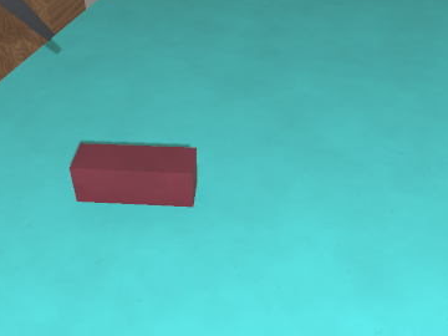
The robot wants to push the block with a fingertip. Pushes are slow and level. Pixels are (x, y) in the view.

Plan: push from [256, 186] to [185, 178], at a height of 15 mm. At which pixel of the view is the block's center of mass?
[136, 174]

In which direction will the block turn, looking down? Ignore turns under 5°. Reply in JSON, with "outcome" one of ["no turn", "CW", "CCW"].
{"outcome": "no turn"}
